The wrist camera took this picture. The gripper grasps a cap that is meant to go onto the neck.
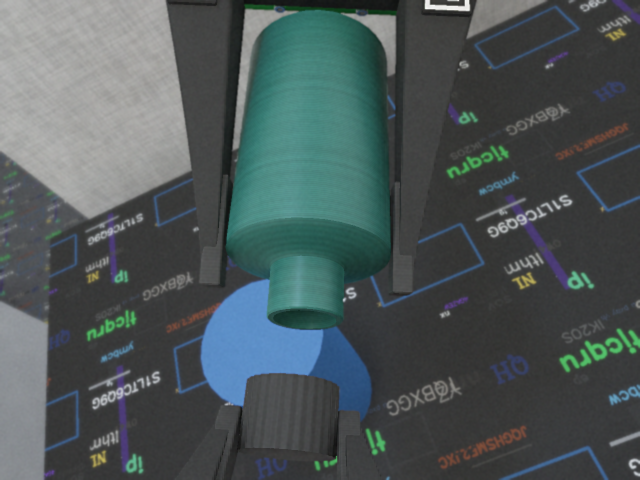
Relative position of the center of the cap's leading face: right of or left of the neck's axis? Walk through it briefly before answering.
Leading end at [293, 384], neck at [304, 320]
Gap along the axis ≈ 19.7 mm
Pushed straight on, it lands at [296, 325]
Its miss has a component of 7.5 px left
Scale that way ≈ 2.99 px/mm
Offset = 7.5 / 2.99 = 2.5 mm
Final answer: left

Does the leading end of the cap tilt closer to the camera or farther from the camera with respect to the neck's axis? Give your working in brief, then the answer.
If it were straight, the cap would be seen about 80° from end-on
It's seen about 77° from end-on
Its tail end leans 80 - 77 = 3° closer to the camera, so its leading end points farther from the camera
Final answer: farther

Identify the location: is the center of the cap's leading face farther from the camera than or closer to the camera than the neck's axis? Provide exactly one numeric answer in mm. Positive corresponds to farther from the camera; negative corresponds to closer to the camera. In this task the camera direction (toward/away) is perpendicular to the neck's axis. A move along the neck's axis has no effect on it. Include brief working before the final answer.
Leading end at [293, 384], neck at [304, 320]
Gap along the axis ≈ 19.7 mm
Pushed straight on, it lands at [296, 325]
Its miss has a component of 6.4 px farther from the camera
Scale that way ≈ 0.85 px/mm
Offset = 6.4 / 0.85 = 7.5 mm
Final answer: 7.5

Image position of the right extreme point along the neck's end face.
[341, 322]

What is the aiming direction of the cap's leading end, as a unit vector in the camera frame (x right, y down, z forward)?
[0.07, -0.88, 0.47]

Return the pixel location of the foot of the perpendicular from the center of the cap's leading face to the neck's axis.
[301, 381]

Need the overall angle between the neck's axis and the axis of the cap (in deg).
3
